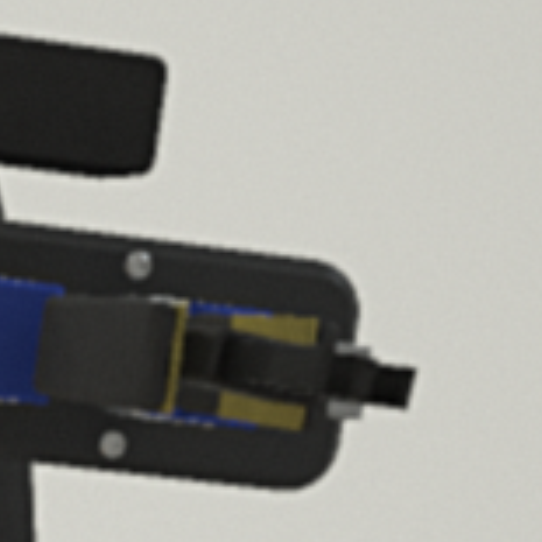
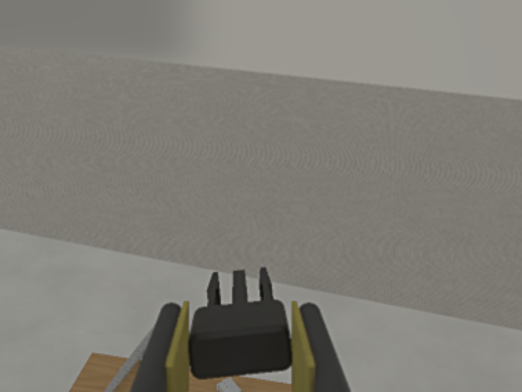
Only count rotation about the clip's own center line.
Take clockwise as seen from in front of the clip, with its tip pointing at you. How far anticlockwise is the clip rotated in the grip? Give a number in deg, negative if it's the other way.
-6

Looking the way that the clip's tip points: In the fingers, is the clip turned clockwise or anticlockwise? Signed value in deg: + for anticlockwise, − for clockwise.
6

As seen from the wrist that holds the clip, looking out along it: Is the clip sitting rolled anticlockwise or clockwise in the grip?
anticlockwise

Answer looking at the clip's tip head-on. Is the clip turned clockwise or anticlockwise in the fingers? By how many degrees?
clockwise, 6°
